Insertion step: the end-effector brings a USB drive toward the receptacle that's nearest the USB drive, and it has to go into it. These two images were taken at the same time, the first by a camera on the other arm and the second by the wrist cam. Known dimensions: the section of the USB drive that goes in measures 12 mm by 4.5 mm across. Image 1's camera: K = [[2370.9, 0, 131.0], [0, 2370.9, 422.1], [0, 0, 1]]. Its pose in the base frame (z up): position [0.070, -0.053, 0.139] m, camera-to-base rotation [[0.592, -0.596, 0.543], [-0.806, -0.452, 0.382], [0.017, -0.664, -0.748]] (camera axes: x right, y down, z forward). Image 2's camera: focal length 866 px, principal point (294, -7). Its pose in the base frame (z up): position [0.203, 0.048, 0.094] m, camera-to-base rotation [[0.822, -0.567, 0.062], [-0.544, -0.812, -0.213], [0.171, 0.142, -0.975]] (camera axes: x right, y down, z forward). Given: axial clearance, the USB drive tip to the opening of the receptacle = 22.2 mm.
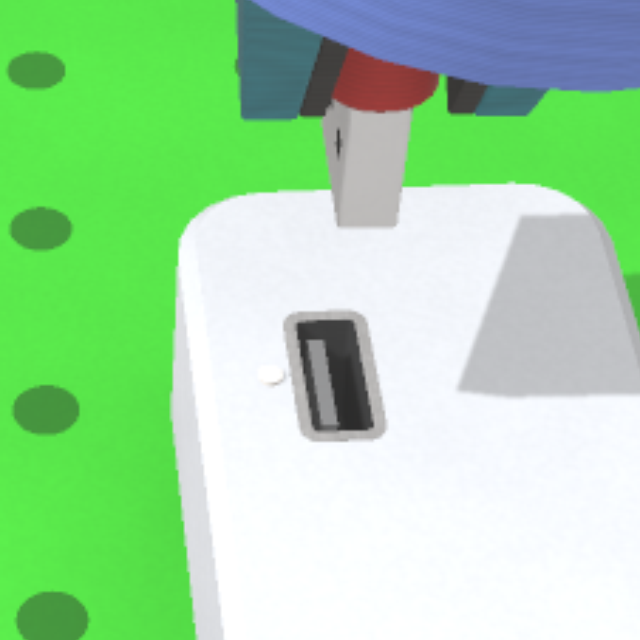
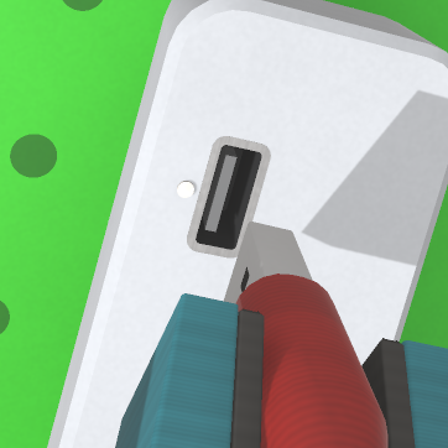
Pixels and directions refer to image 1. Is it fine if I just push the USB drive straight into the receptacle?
Yes. It's lined up and straight, so push it straight in.
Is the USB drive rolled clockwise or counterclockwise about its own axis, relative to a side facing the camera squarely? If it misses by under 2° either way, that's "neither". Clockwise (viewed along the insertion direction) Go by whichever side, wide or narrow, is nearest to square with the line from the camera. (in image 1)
counterclockwise
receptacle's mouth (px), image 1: (334, 374)
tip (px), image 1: (358, 175)
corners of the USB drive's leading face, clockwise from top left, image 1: (320, 123), (378, 122), (397, 229), (337, 230)
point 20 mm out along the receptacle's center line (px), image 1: (355, 197)
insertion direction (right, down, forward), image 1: [-0.02, 0.66, 0.75]
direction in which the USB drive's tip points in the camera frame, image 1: [-0.02, 0.66, 0.75]
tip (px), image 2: (252, 283)
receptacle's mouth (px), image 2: (228, 197)
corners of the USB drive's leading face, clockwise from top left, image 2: (248, 219), (293, 230), (256, 346), (211, 337)
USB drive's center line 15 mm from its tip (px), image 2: (276, 373)
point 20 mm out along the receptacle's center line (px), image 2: (248, 274)
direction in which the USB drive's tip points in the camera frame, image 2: [-0.17, -0.14, 0.98]
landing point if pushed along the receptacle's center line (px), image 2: (229, 196)
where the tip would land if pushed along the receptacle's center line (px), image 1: (334, 373)
